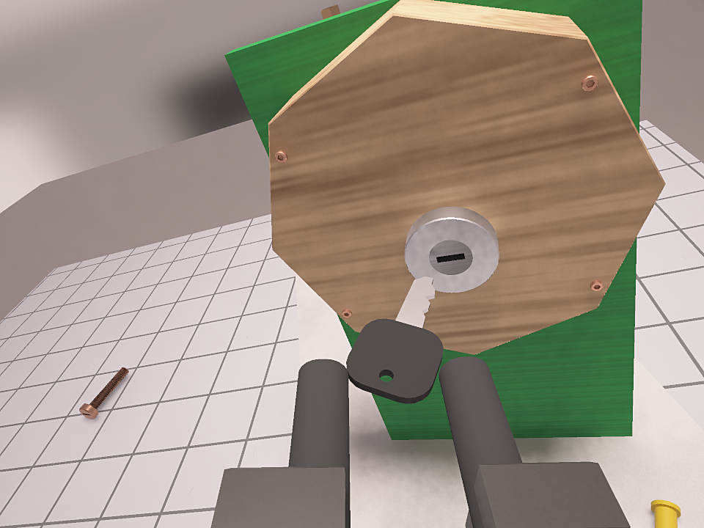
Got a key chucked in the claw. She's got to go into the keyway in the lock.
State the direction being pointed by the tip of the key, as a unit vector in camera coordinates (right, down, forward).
[0.39, -0.62, 0.68]

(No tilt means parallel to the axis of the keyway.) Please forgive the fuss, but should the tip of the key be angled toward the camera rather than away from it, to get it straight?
No

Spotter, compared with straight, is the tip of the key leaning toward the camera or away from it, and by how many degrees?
Toward the camera, 4°

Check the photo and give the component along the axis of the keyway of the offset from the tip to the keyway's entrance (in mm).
8.2

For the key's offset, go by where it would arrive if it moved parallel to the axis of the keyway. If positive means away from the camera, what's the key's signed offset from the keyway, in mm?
+3.4 mm

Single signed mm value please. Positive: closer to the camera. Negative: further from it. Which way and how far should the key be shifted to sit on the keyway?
3.4

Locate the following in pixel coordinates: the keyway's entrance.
(450, 258)

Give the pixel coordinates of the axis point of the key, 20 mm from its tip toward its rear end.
(411, 320)

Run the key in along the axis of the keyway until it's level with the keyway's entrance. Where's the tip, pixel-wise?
(430, 264)

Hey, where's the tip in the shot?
(429, 279)

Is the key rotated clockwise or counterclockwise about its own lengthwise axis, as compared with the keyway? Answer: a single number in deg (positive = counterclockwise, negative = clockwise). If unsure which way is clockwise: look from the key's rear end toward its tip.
-17

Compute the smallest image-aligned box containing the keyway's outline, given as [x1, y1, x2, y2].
[436, 253, 465, 262]
